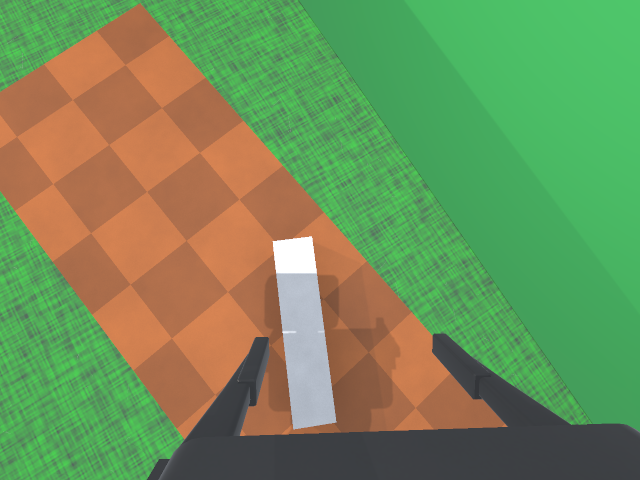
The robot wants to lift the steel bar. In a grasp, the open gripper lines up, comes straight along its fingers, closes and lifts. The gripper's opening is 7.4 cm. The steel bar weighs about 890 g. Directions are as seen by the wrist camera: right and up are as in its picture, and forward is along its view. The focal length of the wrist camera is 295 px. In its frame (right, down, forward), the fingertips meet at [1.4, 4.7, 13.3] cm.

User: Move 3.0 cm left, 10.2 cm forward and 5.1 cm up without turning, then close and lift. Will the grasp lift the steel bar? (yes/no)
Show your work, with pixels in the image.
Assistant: Open fingertips: [254, 236] and [347, 235]
Their height above the table: 3.2 cm
Way in: clear.
Between the pads: nothing. They close 0.7 cm short of it.
Answer: no

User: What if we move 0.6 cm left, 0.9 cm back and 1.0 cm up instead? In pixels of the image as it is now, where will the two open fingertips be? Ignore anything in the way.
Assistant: [251, 331] and [425, 327]

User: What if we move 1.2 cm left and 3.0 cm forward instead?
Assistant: [257, 326] and [390, 324]

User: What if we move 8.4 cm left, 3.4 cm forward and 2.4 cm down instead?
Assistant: [129, 367] and [262, 364]

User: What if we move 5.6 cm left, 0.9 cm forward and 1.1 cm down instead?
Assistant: [154, 363] and [309, 360]
